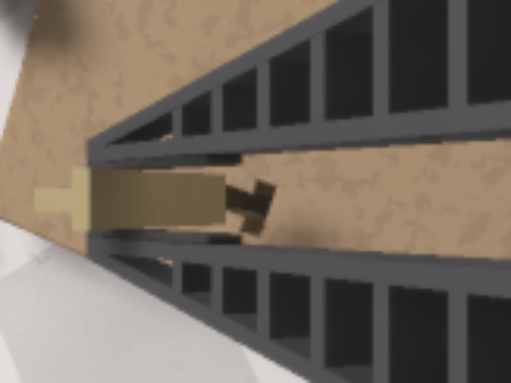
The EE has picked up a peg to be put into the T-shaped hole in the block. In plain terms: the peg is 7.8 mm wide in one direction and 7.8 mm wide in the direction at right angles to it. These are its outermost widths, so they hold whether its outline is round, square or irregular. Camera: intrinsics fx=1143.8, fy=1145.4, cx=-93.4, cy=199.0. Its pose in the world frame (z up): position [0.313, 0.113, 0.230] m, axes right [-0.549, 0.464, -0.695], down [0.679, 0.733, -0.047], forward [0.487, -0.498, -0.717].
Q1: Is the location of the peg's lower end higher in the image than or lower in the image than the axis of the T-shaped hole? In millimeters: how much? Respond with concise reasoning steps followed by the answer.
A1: Leading end at (201, 199), T-shaped hole at (244, 204)
Gap along the axis ≈ 12.4 mm
Pushed straight in, it lands at (240, 203)
Its miss has a component of 0.8 px up in the image
Scale that way ≈ 6.08 px/mm
Offset = 0.8 / 6.08 = 0.1 mm
Final answer: 0.1 mm higher

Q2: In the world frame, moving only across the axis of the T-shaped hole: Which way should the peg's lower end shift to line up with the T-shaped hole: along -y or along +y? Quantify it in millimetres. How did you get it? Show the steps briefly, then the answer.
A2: Move down in the image ≈ 0.1 mm, along [0.74, 0.68, 0.00]
Move farther from the camera ≈ -0.7 mm, along [0.68, -0.74, 0.00]
y: 0.1 × 0.68 + -0.7 × -0.74 = 0.6 mm
Final answer: 0.6 mm +y

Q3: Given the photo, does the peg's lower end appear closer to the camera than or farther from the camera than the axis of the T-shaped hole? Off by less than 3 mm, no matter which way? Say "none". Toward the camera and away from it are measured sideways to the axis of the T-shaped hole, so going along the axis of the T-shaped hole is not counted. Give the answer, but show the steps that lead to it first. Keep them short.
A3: Leading end at (201, 199), T-shaped hole at (244, 204)
Gap along the axis ≈ 12.4 mm
Pushed straight in, it lands at (240, 203)
Its miss has a component of 4.0 px farther from the camera
Scale that way ≈ 5.59 px/mm
Offset = 4.0 / 5.59 = 0.7 mm
Final answer: none

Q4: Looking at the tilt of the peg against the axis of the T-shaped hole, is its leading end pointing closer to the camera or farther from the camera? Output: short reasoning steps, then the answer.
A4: If it were straight, the peg would be seen about 30° from end-on
It's seen about 22° from end-on
Its rear end leans 30 - 22 = 8° closer to the camera, so its leading end points farther from the camera
Final answer: Farther

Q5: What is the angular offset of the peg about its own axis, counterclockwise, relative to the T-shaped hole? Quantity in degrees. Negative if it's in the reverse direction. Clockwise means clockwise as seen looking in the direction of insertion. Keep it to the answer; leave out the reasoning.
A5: 18

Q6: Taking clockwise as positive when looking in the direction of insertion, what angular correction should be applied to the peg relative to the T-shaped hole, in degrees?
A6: 18°

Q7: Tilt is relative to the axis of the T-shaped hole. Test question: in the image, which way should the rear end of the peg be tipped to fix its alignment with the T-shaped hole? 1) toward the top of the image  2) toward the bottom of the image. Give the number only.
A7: 1

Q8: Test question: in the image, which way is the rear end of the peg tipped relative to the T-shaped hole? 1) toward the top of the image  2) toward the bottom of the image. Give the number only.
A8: 2

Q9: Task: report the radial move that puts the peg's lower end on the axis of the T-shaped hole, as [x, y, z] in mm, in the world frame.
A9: [-0.4, 0.6, 0.0]

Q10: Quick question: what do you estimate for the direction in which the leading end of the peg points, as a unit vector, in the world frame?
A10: [0.06, -0.12, -0.99]
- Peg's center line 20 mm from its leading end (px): (147, 199)
